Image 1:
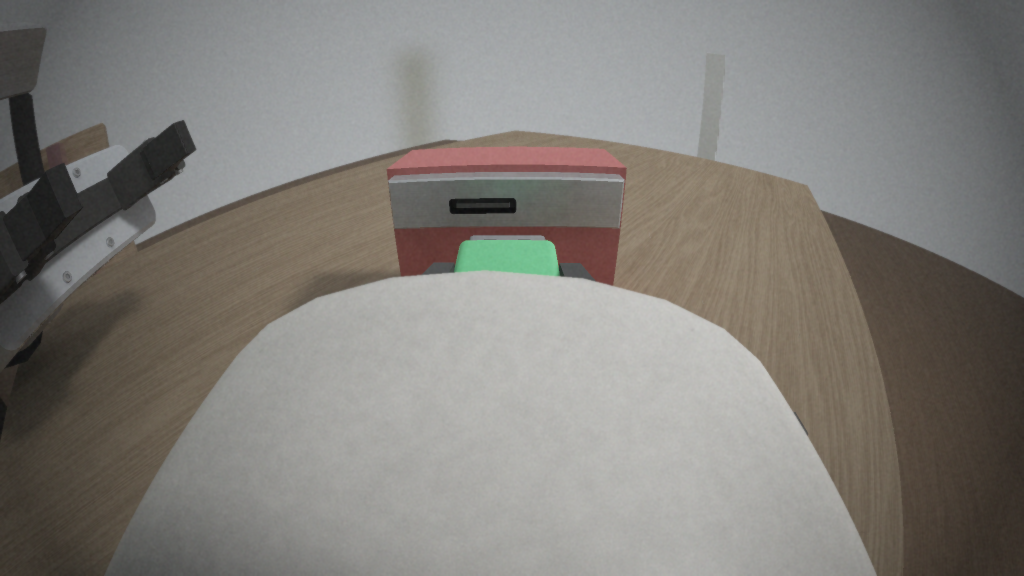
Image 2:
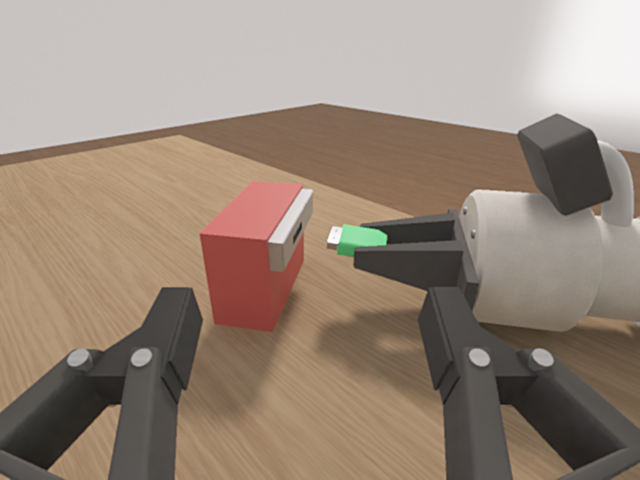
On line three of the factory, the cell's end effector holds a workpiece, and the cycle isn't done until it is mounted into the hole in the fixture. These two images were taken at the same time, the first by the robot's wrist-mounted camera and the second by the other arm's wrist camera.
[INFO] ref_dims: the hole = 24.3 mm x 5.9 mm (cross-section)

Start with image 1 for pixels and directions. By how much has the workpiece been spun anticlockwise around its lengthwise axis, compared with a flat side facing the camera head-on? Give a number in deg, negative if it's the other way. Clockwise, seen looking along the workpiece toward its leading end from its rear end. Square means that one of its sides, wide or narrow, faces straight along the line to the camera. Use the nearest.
1
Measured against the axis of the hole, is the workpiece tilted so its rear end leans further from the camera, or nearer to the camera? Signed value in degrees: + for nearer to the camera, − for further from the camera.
-5
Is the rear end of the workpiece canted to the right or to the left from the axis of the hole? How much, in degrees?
Right, 1°
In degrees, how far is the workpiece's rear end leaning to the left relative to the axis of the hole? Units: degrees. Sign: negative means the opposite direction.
-1
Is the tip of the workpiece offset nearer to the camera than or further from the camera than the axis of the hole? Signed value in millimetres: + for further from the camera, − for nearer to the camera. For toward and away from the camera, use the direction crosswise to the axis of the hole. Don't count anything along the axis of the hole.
4
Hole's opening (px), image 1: (482, 206)
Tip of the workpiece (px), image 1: (507, 243)
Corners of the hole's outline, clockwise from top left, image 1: (448, 198), (516, 197), (516, 213), (449, 214)
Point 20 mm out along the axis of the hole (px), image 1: (477, 226)
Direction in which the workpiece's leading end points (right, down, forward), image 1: [0.00, -0.59, 0.81]
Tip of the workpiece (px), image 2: (329, 237)
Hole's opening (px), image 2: (297, 232)
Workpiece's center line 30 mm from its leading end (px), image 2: (374, 244)
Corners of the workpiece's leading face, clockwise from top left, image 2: (332, 225), (331, 233), (326, 249), (327, 241)
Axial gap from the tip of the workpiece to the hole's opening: 20 mm
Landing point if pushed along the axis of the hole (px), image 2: (300, 234)
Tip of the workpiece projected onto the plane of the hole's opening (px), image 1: (508, 221)
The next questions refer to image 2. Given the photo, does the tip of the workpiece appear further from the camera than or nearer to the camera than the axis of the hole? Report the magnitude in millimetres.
Further, 11 mm
